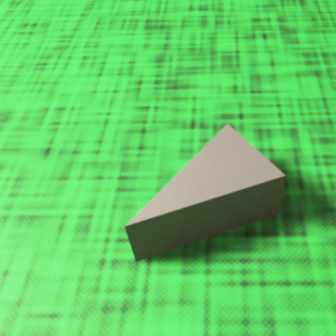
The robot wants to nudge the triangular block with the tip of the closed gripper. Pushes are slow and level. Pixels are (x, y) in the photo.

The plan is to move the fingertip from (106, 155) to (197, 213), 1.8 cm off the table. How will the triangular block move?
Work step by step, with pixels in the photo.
In the photo, it goes mostly right.
The center of mass is at (216, 191). Projected to the push's height, it's at (216, 182).
The push's line passes below the center of mass.
Pushing right, below the center of mass, turns it counterclockwise.
Answer: It slides, and turns counterclockwise by about 55° (seen from above).
